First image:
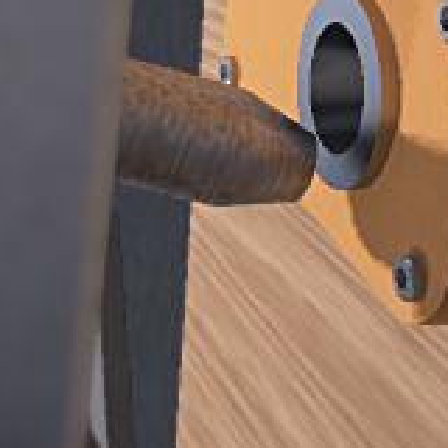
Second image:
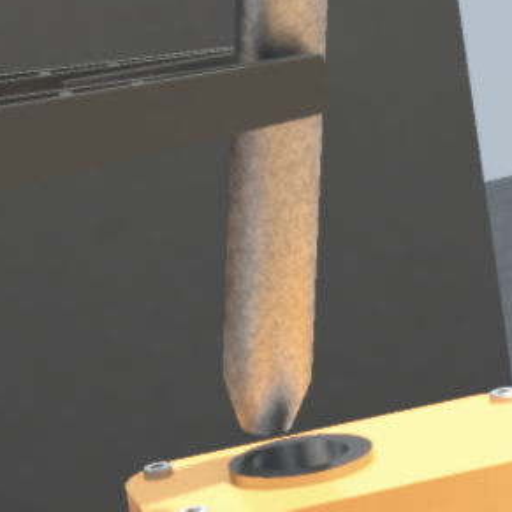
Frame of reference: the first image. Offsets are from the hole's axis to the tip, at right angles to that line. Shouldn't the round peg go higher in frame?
Yes
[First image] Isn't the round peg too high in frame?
No
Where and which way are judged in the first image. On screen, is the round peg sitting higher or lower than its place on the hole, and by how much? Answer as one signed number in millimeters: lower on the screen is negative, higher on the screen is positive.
-8 mm
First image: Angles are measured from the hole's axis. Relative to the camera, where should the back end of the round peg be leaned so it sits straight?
Toward the camera
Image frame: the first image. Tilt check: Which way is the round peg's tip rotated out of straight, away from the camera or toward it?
The tip is rotated 2° toward the camera.
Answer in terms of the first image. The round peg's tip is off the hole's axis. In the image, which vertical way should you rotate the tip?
Up
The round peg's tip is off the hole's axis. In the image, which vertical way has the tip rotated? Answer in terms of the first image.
Down
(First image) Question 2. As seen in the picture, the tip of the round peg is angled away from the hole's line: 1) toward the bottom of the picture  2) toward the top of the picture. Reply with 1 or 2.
1
